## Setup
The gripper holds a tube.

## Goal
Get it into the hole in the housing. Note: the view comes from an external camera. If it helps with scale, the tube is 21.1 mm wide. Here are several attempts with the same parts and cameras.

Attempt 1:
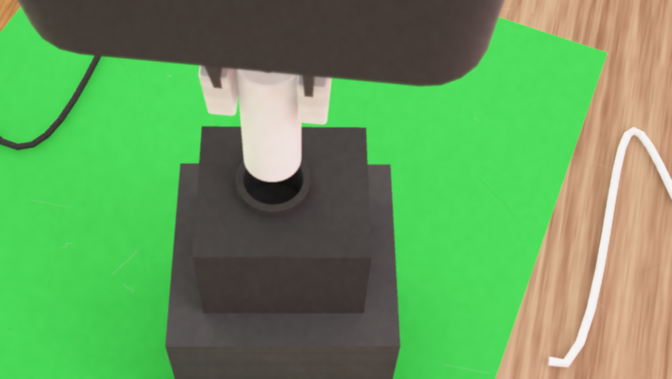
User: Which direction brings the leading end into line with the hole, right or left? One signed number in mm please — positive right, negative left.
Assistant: 0.0

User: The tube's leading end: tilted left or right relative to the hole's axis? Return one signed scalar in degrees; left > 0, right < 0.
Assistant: 0
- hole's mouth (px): [273, 178]
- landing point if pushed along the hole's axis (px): [273, 178]

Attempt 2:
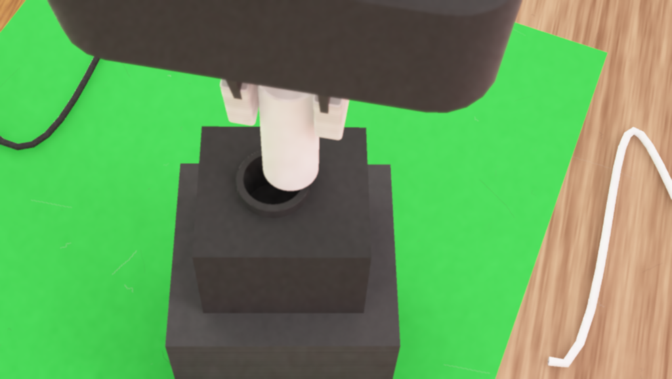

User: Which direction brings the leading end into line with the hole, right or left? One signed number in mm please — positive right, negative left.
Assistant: -6.8

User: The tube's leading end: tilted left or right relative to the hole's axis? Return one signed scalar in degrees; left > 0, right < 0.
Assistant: 0
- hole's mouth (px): [273, 178]
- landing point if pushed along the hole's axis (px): [290, 171]

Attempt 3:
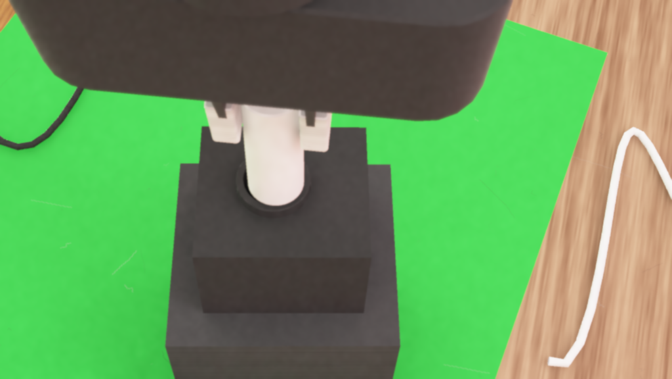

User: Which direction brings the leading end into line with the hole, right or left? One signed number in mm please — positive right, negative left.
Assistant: -1.0

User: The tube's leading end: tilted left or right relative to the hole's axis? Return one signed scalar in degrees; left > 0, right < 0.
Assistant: 0
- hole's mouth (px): [273, 178]
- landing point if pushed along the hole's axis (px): [276, 183]

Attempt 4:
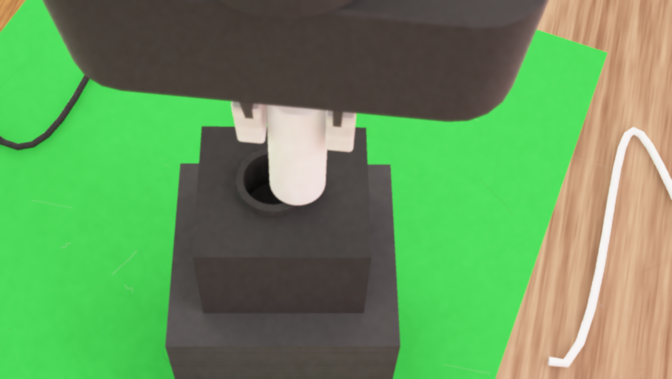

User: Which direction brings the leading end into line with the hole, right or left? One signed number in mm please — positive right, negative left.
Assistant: -9.2

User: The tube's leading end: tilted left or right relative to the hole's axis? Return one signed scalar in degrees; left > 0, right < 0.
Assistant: 0
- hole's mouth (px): [273, 178]
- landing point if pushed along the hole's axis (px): [297, 182]

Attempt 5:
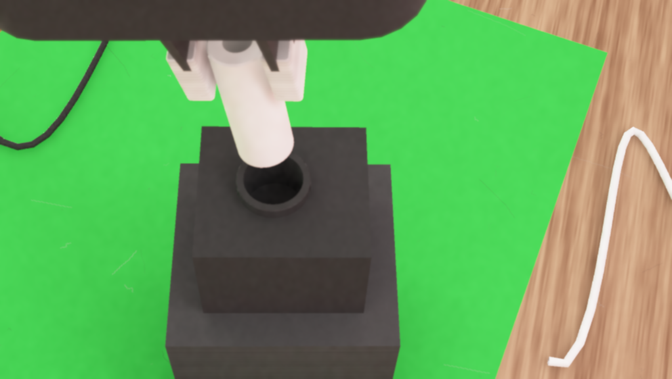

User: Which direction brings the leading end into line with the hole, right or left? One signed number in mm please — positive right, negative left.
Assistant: +2.3

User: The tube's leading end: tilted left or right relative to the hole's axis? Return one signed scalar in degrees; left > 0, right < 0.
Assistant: -8
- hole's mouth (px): [273, 178]
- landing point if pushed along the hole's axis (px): [266, 164]

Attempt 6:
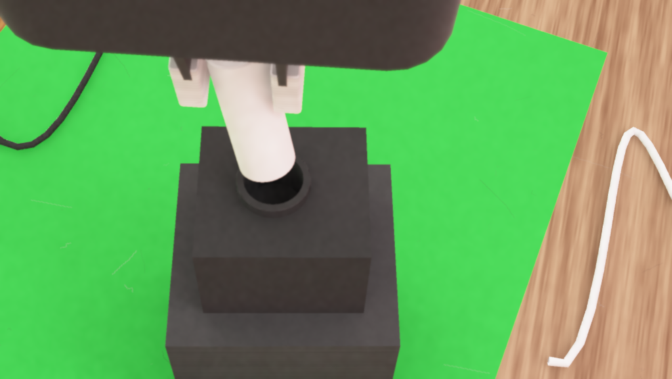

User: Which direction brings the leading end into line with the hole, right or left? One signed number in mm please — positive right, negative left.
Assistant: +2.1

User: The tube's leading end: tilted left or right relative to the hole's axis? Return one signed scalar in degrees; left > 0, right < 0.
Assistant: -9
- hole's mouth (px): [273, 178]
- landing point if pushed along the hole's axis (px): [267, 178]

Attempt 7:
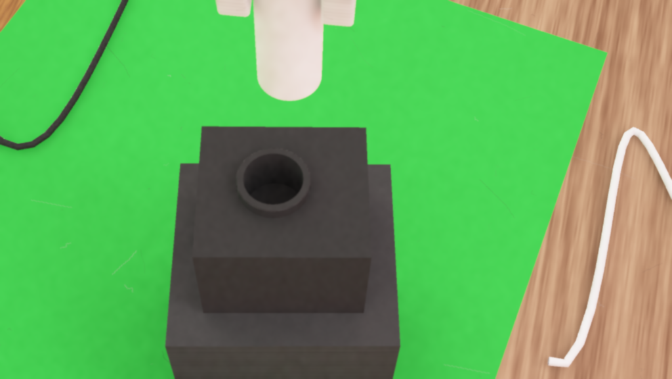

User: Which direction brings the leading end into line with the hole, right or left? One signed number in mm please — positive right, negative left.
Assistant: -6.6

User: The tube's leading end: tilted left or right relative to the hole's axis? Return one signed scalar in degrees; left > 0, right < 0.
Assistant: 0
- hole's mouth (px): [273, 178]
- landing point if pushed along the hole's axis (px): [290, 177]

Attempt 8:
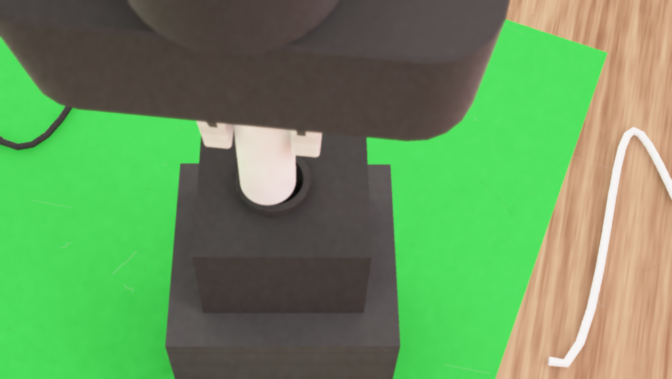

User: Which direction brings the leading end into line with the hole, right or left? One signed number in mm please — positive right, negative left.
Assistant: +2.1

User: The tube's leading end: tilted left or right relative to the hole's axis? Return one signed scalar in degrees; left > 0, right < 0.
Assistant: 0
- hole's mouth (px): [273, 178]
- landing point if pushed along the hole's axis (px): [268, 181]
